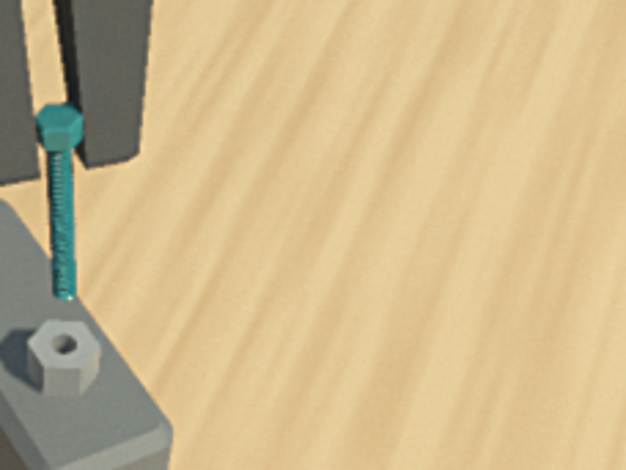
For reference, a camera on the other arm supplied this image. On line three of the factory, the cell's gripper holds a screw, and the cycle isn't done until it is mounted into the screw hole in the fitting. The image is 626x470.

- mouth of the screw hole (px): (63, 344)
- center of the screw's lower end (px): (64, 292)
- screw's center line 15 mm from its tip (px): (60, 196)
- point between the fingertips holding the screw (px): (58, 167)
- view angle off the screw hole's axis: 42°
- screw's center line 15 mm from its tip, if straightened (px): (70, 195)
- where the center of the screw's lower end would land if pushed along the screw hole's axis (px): (61, 347)

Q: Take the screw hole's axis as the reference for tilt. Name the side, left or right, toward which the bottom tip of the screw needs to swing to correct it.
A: left

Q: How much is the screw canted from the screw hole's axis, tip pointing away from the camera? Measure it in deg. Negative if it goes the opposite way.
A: 1

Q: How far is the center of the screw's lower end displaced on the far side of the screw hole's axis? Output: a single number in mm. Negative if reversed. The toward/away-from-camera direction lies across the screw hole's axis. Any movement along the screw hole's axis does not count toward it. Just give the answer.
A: -1
